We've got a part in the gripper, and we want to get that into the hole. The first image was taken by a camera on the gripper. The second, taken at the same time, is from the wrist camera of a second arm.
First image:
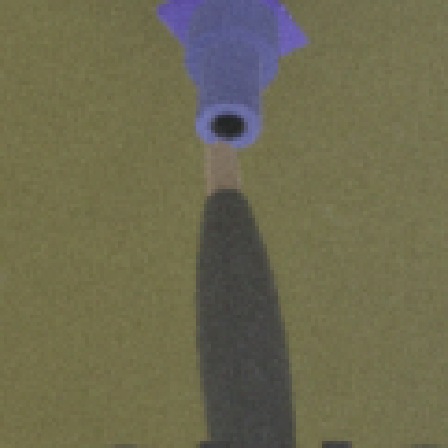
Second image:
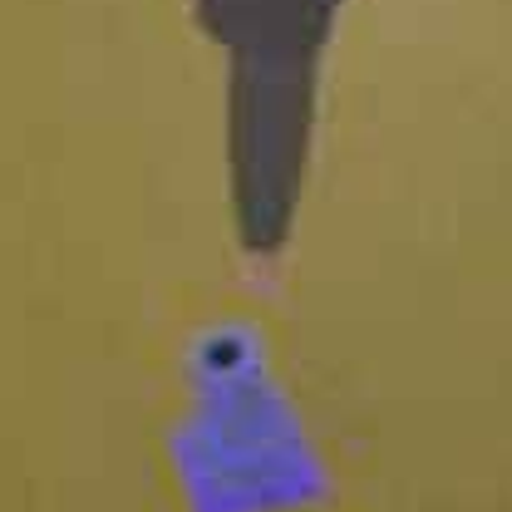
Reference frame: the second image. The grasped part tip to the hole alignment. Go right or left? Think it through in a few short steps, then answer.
Tip at (258,297), hole at (224,353)
Gap along the axis ≈ 9.1 mm
Pushed straight in, it lands at (268,355)
Its miss has a component of 42.7 px right
Scale that way ≈ 8.95 px/mm
Offset = 42.7 / 8.95 = 4.8 mm
Final answer: left
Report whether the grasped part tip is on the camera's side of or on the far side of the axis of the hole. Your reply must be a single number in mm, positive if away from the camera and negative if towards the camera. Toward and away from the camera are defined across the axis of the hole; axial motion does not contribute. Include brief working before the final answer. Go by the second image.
The second image: tip at (258,297), hole at (224,353)
The first image: tip at (220,151), hole at (228,126)
Let g be the gap along the axis, d the offset away from the second image's camera, and s the offset to the right in the second image
s ≈ 4.8 mm
In the second image it looks 5.2 mm out along the axis: 0.7 g + 0.71 d - 0.01 s = 5.2
In the first image it looks -0.8 mm across the axis (right is positive): -0.89 d - 0.45 s = -0.8
Solving: g = 9.0 mm, d = -1.5 mm
Final answer: -1.5
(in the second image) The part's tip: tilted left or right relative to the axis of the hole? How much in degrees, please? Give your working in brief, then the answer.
Tip at (258,297)
30 mm back along its center line: (270,108)
If it were straight, that would be at (222,78)
The difference has a component of 40.2 px right
At about 10.34 px/mm, that's 40.2 / 10.34 = 3.9 mm
Its tail end leans asin(3.9 / 30) = 7° that way, so its tip points left
Final answer: left, 7 degrees
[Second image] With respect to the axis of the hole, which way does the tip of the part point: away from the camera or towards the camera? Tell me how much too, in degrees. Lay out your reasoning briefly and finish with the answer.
If it were straight, the part would be seen about 46° from end-on
It's seen about 37° from end-on
Its tail end leans 46 - 37 = 9° towards the camera, so its tip points away from the camera
Final answer: away, 9 degrees
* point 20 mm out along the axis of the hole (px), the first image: (222,253)
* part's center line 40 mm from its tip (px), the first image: (248,399)
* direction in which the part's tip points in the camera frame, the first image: [-0.09, -0.50, 0.86]
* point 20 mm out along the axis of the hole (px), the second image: (199,221)
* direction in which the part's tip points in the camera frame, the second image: [-0.05, 0.68, 0.74]
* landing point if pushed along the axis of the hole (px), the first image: (223,96)
